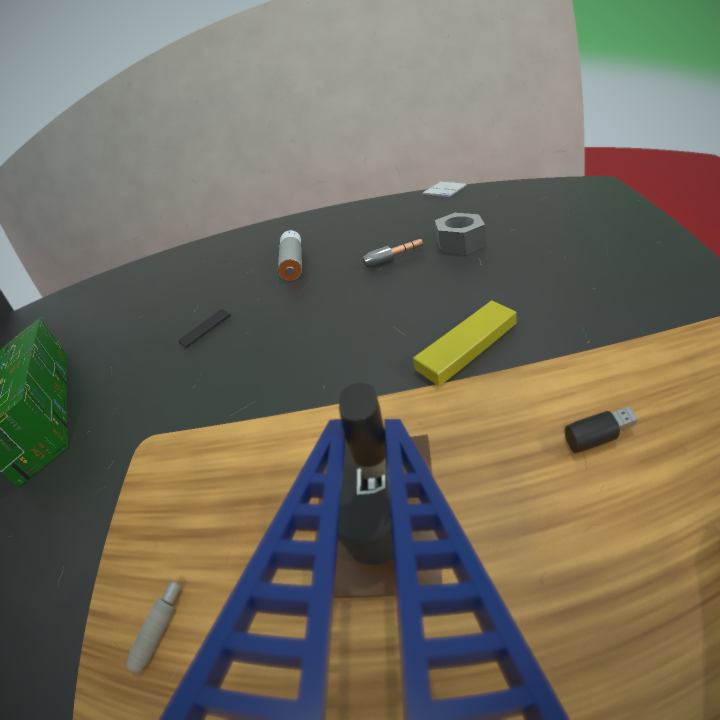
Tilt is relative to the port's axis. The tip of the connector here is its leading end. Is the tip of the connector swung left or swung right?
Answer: It's swung left.
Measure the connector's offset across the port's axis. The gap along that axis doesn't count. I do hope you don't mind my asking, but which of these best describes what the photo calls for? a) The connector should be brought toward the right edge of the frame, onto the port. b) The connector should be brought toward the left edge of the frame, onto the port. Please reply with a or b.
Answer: b
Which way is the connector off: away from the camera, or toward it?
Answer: toward
